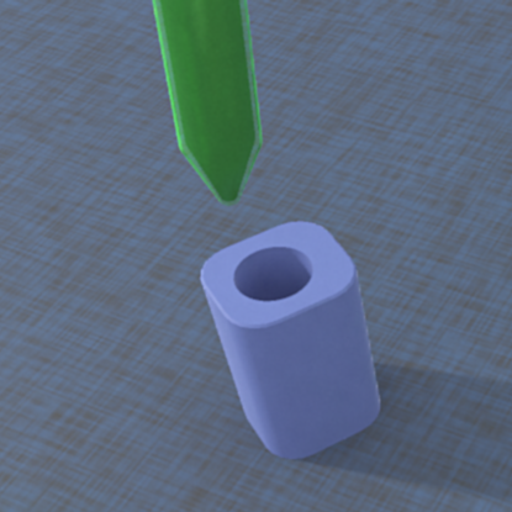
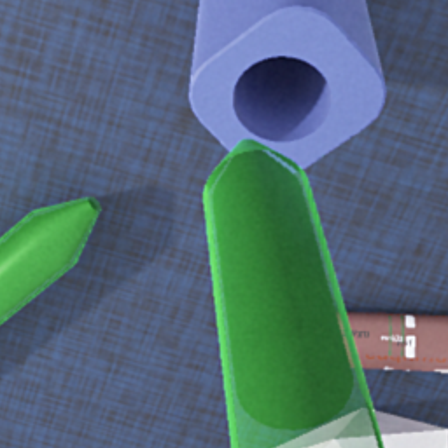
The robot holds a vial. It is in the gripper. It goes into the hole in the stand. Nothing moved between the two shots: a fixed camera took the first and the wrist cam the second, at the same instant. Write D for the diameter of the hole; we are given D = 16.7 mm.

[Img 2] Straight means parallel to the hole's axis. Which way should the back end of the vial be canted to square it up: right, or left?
It should be canted left.
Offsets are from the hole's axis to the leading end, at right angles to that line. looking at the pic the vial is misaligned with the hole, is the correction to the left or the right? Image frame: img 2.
to the right
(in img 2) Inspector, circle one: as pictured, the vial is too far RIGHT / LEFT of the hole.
Left
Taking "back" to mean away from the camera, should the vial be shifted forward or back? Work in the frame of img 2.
back
